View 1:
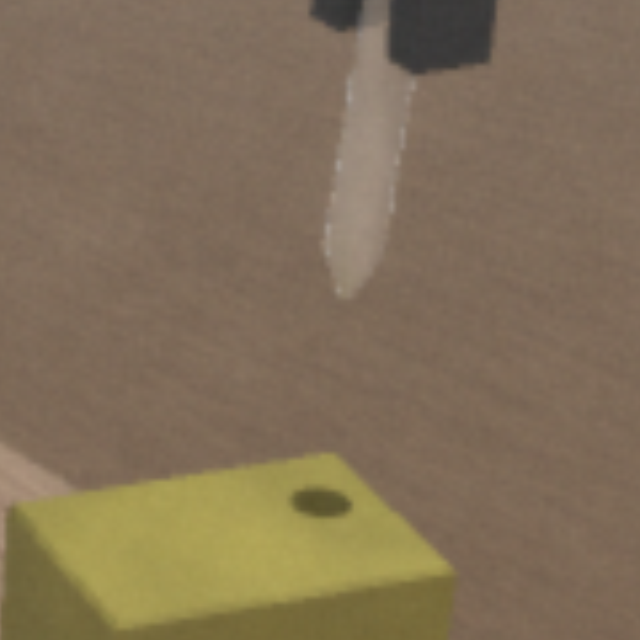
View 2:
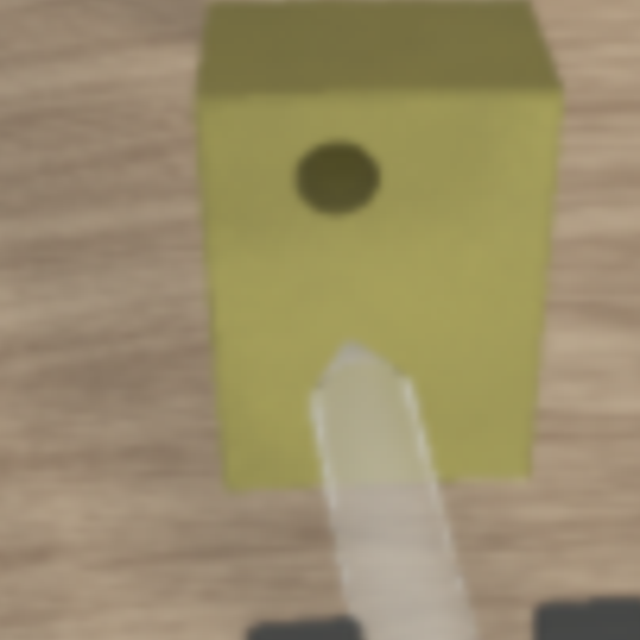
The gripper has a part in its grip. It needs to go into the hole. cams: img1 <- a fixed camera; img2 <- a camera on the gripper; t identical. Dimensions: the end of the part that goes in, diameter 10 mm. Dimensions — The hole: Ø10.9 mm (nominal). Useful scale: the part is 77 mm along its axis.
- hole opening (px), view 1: (320, 502)
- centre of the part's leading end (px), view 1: (345, 295)
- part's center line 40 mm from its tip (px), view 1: (382, 74)
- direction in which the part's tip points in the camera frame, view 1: [-0.04, 0.76, 0.64]
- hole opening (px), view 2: (337, 178)
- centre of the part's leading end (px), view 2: (351, 351)
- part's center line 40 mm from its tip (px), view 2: (409, 613)
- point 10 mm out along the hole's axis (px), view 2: (339, 216)
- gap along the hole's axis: 39.2 mm
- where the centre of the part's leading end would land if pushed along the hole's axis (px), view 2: (340, 180)
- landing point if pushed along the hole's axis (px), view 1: (320, 503)
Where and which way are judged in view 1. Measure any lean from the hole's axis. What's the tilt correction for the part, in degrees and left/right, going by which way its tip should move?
3° right
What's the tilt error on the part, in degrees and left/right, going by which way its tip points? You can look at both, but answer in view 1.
3° left
